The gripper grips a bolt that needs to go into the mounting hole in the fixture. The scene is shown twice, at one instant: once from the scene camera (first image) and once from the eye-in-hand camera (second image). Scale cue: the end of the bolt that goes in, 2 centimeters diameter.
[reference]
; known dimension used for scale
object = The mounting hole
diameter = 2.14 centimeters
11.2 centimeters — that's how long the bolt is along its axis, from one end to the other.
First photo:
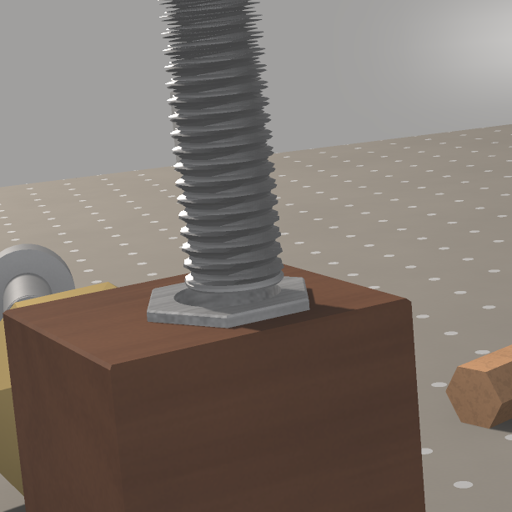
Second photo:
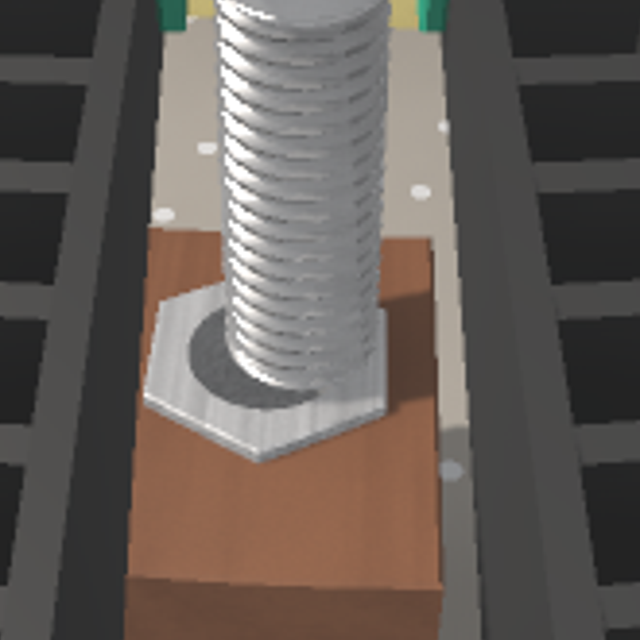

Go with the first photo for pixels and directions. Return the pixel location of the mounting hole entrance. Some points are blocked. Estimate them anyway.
[227, 293]
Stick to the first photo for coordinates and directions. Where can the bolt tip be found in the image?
[234, 282]
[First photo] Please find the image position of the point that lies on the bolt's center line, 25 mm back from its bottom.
[223, 156]
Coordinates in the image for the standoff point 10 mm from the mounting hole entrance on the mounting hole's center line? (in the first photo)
[222, 244]
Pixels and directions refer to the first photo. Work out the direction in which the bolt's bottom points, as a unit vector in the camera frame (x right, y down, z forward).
[0.11, 0.98, 0.16]
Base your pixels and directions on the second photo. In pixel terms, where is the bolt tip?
[301, 340]
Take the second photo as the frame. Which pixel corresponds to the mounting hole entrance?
[268, 351]
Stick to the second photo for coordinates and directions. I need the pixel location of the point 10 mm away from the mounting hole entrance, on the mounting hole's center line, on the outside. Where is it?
[266, 300]
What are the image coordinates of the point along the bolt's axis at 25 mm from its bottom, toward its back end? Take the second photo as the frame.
[301, 201]
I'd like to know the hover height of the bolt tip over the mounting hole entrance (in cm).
0.31
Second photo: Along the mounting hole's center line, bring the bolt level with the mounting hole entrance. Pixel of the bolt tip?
[301, 355]
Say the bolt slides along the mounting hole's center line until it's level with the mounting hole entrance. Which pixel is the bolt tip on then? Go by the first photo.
[236, 297]
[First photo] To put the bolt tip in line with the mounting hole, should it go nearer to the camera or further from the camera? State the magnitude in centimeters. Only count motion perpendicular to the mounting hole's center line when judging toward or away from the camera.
0.42 cm further
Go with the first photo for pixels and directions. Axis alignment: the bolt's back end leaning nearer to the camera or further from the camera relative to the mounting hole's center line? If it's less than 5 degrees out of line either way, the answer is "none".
none
